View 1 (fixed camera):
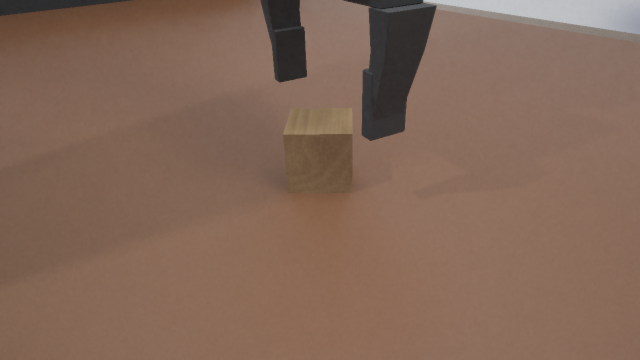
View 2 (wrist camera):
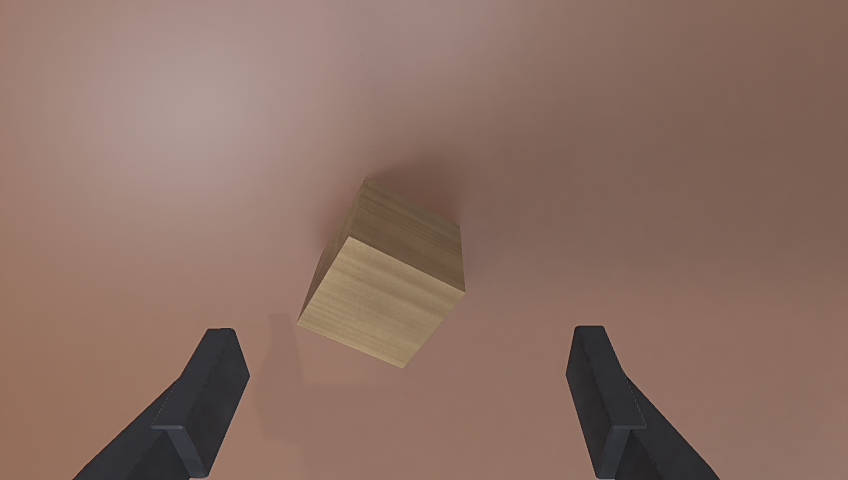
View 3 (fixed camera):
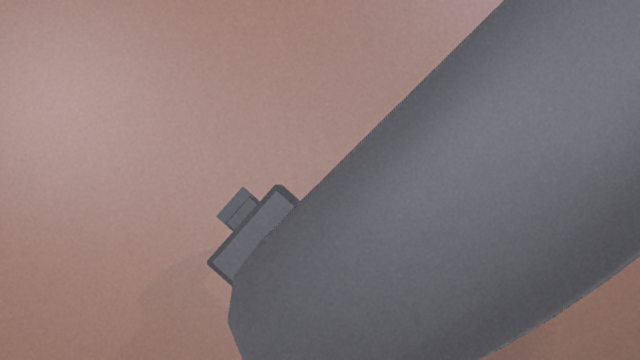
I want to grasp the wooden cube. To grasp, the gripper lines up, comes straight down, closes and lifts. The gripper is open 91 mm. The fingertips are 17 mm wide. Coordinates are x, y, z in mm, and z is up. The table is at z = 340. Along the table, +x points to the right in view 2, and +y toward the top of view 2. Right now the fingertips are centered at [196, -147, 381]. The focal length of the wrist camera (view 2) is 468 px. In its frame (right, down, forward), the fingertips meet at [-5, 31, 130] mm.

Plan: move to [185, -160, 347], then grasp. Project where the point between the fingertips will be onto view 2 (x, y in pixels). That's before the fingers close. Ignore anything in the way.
[379, 306]

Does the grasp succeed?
No.

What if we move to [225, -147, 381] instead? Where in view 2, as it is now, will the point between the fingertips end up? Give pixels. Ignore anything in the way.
[509, 353]

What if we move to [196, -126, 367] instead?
[405, 259]

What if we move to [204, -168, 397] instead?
[432, 449]
